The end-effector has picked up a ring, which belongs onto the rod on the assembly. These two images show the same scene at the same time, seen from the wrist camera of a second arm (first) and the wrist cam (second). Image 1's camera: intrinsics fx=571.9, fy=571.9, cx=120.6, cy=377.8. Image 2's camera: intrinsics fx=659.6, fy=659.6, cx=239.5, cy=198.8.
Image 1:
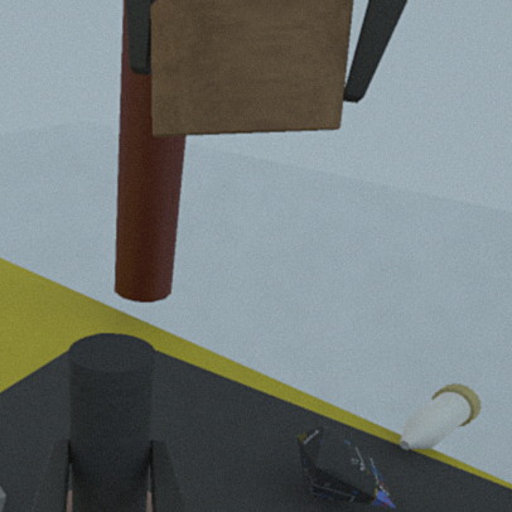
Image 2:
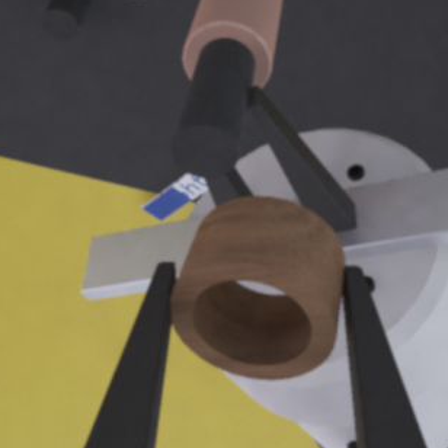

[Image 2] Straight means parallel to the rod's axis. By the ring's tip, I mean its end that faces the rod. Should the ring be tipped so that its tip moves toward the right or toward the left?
Its tip should move toward the left.

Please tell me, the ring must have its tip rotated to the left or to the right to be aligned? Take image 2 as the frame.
To the left.

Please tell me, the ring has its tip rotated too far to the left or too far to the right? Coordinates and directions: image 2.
Too far to the right.

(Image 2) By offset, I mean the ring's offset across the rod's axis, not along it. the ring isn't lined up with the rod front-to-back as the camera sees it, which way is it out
forward, toward the camera

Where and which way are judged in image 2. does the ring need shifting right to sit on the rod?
no

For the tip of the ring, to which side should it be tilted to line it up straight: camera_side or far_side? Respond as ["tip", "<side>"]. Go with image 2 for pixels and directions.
["tip", "camera_side"]

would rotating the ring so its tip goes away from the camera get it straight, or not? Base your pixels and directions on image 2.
no
